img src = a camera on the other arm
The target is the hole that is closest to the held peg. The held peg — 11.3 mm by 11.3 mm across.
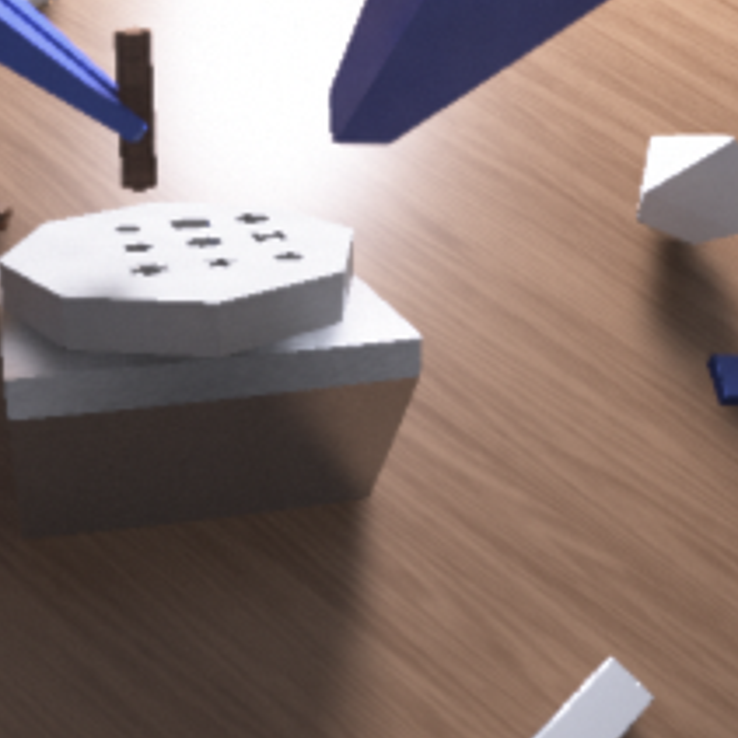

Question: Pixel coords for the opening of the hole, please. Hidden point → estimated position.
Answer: (149, 269)

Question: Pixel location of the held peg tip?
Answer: (139, 186)

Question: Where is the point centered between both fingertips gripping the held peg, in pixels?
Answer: (141, 128)

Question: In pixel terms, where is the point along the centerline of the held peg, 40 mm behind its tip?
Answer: (134, 60)

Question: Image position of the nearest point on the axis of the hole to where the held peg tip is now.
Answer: (145, 186)

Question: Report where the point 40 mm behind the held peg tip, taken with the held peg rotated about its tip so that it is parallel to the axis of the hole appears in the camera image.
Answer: (132, 59)

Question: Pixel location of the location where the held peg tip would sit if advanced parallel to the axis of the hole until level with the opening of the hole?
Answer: (143, 270)

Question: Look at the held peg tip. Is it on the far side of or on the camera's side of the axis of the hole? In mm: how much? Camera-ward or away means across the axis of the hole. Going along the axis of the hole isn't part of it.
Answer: Hard to tell from this view: probably between 5 mm to the camera's side and 11 mm to the far side. A closer look or another angle would help.

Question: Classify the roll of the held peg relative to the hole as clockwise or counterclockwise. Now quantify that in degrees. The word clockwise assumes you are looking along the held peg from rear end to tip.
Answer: Hard to tell from this view: somewhere between 42° clockwise and 3° counterclockwise. A closer look or another angle would help.

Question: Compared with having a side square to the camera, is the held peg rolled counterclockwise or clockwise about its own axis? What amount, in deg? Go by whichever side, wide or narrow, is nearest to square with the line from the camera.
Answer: Can't tell exactly from this view: somewhere between 9° clockwise and 36° counterclockwise. I'd look again from closer, or from another side.

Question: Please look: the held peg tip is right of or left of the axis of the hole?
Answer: left

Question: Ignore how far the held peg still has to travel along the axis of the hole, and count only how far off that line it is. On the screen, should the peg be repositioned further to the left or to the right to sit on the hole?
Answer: It should be repositioned further to the right.

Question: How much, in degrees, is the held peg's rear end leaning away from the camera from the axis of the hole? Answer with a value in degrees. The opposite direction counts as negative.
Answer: -5

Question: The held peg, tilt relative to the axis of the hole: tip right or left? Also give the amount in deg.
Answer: 0°
